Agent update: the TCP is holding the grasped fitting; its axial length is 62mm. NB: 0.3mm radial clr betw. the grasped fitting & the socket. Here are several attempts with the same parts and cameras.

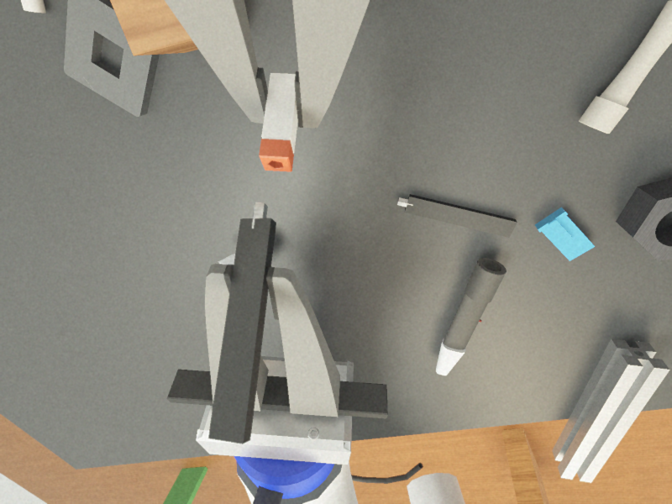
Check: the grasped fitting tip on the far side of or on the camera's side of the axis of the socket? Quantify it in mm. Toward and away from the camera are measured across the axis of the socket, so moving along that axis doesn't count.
2.3 mm to the far side
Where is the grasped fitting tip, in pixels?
(260, 204)
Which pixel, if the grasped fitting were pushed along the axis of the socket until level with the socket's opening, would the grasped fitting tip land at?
(265, 166)

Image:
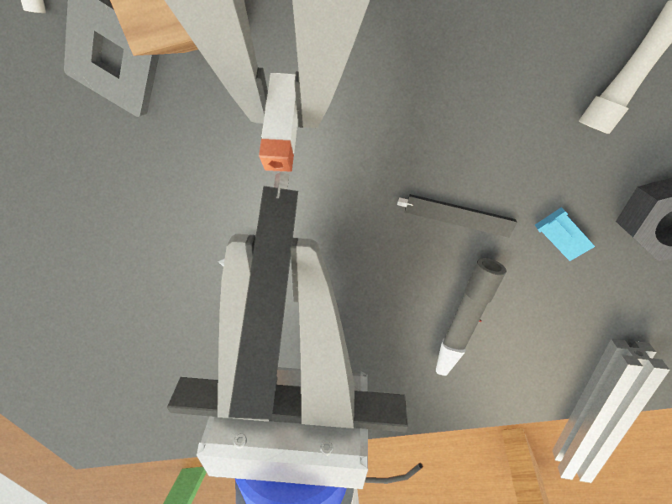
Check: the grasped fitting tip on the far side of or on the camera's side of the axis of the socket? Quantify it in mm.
4.5 mm to the camera's side
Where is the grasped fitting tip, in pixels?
(283, 175)
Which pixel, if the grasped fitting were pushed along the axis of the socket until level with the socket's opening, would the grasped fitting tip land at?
(285, 158)

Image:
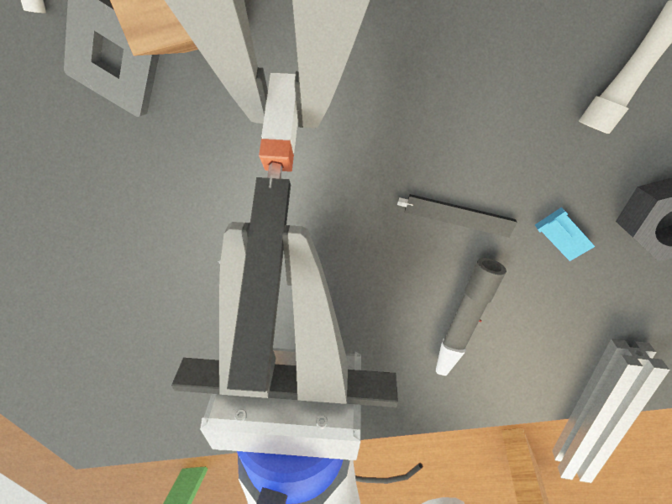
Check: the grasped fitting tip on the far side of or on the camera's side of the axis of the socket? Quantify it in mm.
0.0 mm
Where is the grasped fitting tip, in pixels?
(275, 165)
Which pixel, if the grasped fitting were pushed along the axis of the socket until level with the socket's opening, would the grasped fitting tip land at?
(276, 164)

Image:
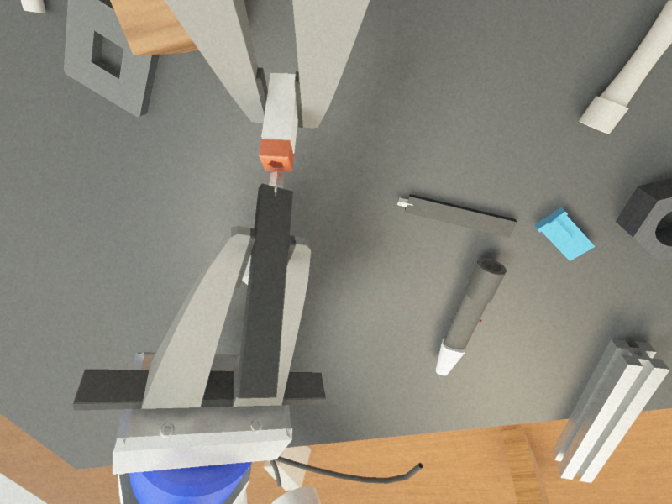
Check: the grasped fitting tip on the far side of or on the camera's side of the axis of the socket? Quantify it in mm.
2.1 mm to the far side
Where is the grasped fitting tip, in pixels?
(277, 174)
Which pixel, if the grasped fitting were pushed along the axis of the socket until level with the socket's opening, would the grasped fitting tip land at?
(278, 168)

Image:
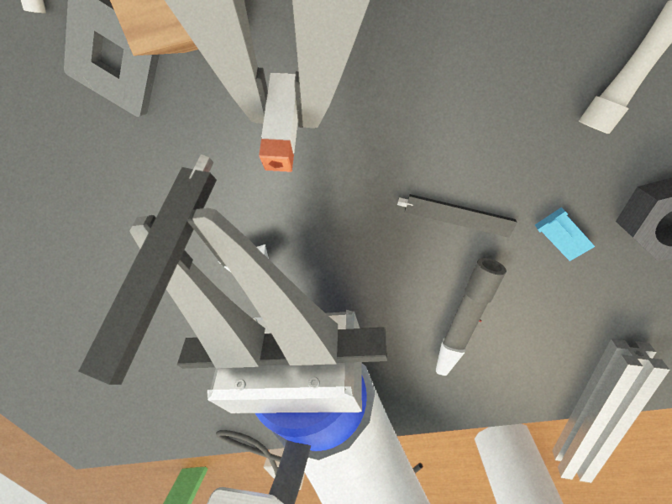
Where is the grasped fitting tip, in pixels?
(206, 158)
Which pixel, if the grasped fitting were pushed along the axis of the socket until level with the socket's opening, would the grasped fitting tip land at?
(207, 155)

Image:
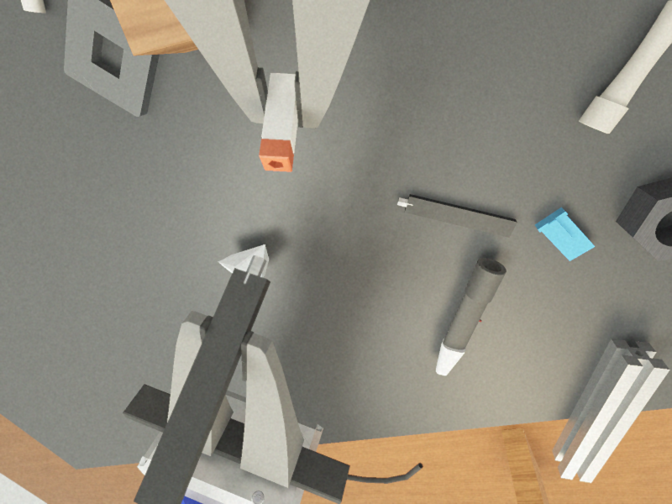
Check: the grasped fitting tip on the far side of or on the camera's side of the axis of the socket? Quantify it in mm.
1.1 mm to the camera's side
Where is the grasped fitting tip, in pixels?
(259, 257)
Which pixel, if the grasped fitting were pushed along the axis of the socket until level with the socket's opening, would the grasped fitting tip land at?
(272, 162)

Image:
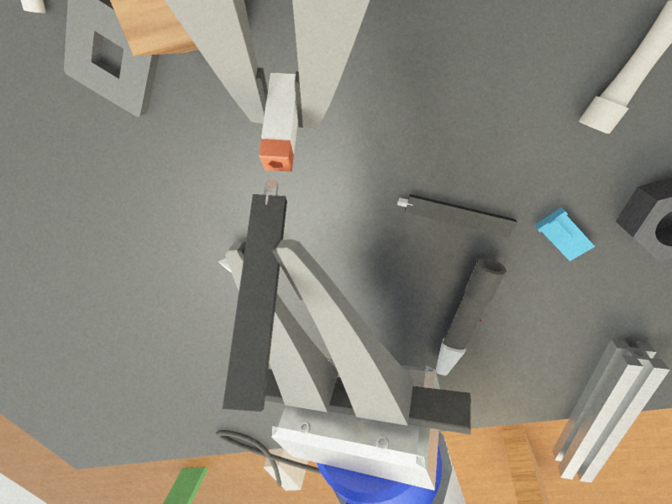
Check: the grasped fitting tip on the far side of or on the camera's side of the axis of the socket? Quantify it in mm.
1.4 mm to the far side
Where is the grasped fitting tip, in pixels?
(272, 182)
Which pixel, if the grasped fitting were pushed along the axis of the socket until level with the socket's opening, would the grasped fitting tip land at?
(274, 166)

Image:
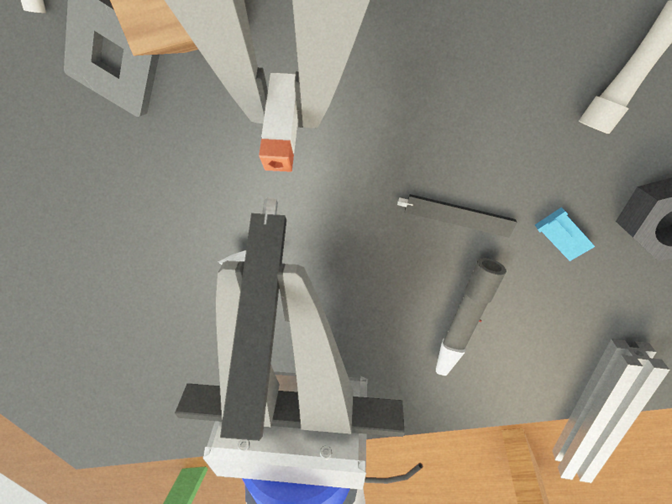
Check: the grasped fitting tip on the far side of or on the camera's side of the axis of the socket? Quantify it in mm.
0.2 mm to the far side
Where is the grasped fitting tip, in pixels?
(271, 200)
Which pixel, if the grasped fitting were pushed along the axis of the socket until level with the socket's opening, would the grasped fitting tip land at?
(275, 165)
